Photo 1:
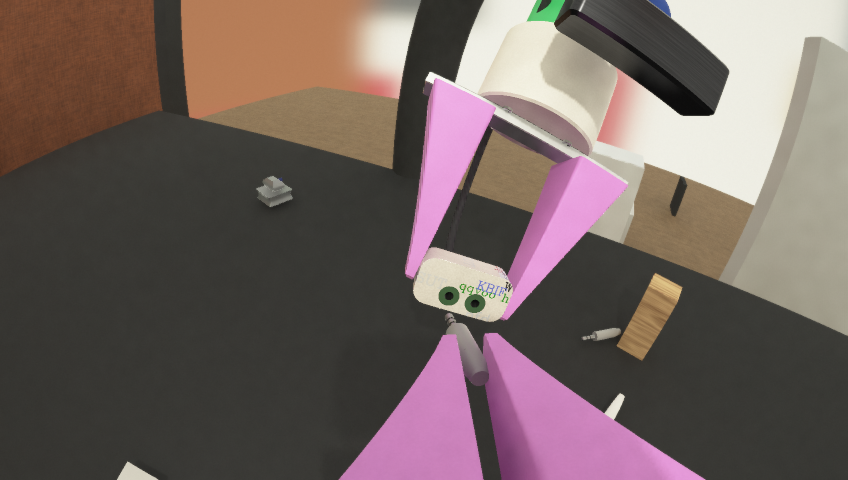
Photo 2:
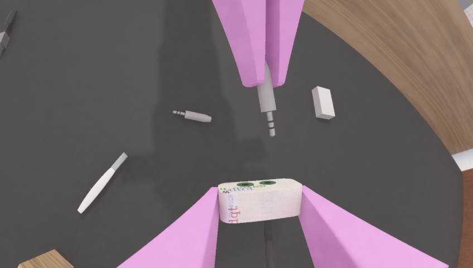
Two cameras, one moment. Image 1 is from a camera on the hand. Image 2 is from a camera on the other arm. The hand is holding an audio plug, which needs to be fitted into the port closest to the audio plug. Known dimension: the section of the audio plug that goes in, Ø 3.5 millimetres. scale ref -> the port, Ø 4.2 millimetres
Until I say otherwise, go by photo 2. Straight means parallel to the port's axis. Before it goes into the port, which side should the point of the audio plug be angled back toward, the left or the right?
It should be angled back toward the left.
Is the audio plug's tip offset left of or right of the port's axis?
right
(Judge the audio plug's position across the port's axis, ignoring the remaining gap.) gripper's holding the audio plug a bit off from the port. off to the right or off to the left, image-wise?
to the right
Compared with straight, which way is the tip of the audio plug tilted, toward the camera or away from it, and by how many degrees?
Away from the camera, 6.6°
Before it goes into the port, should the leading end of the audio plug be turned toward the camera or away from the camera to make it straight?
toward
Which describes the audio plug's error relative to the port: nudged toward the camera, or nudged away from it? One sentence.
It's nudged toward the camera.
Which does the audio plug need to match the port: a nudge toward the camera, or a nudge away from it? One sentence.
It needs a nudge away from the camera.
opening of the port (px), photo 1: [448, 296]
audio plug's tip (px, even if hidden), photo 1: [448, 316]
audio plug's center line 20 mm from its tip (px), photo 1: [461, 341]
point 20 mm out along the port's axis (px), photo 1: [451, 316]
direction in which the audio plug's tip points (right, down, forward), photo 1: [-0.16, -0.25, 0.96]
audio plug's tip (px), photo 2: [272, 136]
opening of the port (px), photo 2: [267, 182]
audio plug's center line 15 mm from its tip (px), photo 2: [268, 109]
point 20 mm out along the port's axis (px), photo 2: [267, 147]
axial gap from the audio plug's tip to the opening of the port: 26.6 mm
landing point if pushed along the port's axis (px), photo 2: [273, 183]
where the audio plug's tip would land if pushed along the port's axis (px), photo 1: [445, 289]
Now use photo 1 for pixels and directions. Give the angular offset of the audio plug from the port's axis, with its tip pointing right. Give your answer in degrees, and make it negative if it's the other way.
-9.4
